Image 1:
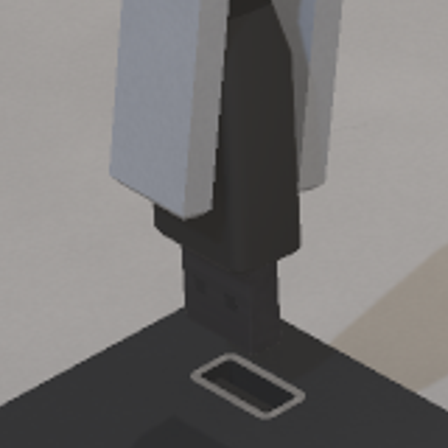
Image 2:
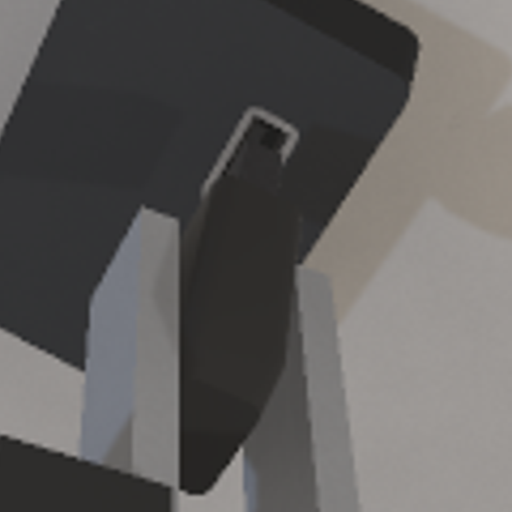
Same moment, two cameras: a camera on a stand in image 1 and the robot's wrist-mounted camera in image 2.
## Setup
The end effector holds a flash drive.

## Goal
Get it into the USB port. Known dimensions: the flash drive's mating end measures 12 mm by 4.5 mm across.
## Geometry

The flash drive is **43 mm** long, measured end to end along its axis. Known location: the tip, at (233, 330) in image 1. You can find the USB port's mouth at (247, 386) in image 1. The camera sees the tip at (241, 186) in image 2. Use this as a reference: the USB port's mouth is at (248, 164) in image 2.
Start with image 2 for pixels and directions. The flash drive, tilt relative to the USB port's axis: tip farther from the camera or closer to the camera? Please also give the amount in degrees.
1° closer

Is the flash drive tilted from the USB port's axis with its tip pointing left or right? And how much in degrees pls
6° left

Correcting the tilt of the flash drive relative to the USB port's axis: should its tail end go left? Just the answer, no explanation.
yes

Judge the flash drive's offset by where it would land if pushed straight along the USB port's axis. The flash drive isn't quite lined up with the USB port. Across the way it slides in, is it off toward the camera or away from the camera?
toward

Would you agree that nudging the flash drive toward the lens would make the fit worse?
Yes
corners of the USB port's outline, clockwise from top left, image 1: (198, 375), (229, 358), (297, 396), (266, 414)
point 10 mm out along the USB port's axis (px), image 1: (236, 314)
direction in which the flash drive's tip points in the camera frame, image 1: [-0.07, 0.83, 0.56]
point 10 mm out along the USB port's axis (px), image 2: (232, 205)
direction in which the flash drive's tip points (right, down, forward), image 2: [0.11, -0.58, 0.81]
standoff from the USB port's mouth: 7.2 mm
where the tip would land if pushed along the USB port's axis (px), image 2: (253, 157)
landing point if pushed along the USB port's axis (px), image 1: (241, 382)
